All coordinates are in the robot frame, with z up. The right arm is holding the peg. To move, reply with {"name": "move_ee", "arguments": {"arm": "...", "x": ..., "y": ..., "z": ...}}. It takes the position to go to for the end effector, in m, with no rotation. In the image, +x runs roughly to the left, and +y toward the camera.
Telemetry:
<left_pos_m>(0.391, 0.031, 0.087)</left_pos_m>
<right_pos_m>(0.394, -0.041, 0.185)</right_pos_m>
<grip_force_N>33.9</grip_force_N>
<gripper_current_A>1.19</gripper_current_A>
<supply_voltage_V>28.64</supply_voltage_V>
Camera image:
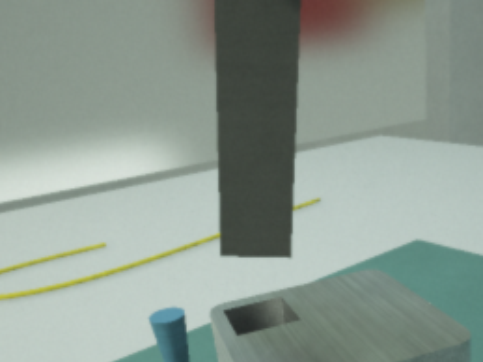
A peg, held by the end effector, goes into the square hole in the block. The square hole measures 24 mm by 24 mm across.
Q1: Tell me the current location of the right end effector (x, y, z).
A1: (0.394, -0.041, 0.185)
